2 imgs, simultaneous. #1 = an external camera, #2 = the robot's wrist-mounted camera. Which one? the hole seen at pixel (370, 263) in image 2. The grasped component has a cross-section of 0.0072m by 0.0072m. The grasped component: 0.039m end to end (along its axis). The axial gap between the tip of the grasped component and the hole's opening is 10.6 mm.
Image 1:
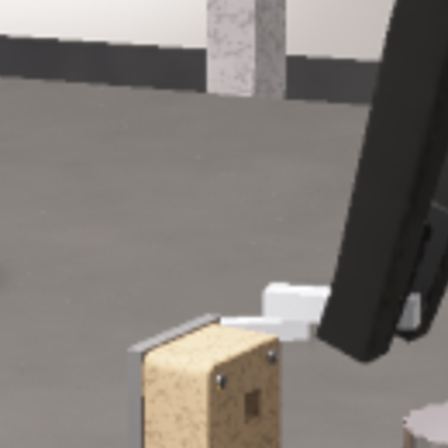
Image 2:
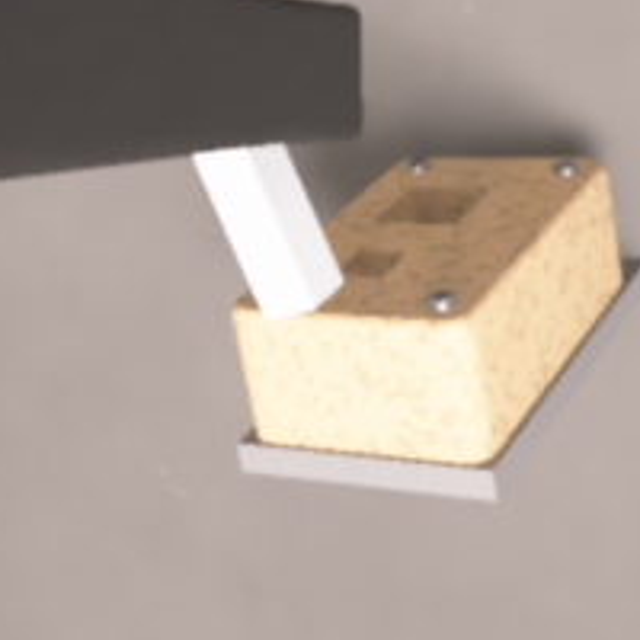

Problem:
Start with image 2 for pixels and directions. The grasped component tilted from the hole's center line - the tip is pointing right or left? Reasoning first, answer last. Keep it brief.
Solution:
Tip at (305, 300)
10 mm back along its center line: (272, 225)
If it were straight, that would be at (290, 223)
The difference has a component of 18.5 px left
At about 8.48 px/mm, that's 18.5 / 8.48 = 2.2 mm
Its tail end leans asin(2.2 / 10) = 13° that way, so its tip points right
So: Right
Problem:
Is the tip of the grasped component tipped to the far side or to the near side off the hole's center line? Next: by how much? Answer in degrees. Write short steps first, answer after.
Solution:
If it were straight, the grasped component would be seen about 67° from end-on
It's seen about 75° from end-on
Its tail end leans 75 - 67 = 8° to the far side, so its tip points to the near side
So: Near side, 8°
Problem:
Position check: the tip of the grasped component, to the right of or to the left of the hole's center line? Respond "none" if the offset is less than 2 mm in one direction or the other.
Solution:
Left
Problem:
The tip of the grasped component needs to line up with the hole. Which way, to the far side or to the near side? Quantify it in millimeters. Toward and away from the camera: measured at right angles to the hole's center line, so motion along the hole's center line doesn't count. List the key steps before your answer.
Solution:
Image 2: tip at (305, 300), hole at (370, 263)
Image 1: tip at (267, 301), hole at (252, 405)
Let g be the gap along the axis, d the offset away from image 2's camera, and s the offset to the right in image 2
s ≈ -9.1 mm
In image 2 it looks -2.9 mm out along the axis: 0.92 g + 0.38 d + 0.01 s = -2.9
In image 1 it looks -27.0 mm across the axis (down is positive): 0.6 d + 0.8 s = -27.0
Solving: g = 10.5 mm, d = -32.9 mm
So: Far side, 32.9 mm
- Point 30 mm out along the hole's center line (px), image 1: (351, 424)
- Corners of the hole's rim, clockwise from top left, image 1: (244, 394), (260, 386), (260, 416), (244, 424)
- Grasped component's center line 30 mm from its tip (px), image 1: (382, 309)
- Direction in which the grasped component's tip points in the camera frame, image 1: [-0.92, -0.09, 0.39]
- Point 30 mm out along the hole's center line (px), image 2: (333, 61)
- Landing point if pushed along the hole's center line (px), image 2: (321, 379)
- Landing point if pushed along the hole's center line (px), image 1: (232, 295)
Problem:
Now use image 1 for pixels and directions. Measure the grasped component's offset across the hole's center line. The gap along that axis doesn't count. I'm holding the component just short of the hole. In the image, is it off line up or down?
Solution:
up
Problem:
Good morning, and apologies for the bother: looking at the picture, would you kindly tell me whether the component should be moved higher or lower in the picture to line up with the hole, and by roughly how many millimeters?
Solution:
Lower, by 27.5 mm
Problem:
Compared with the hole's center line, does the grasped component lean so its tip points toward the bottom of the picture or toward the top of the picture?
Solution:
Down
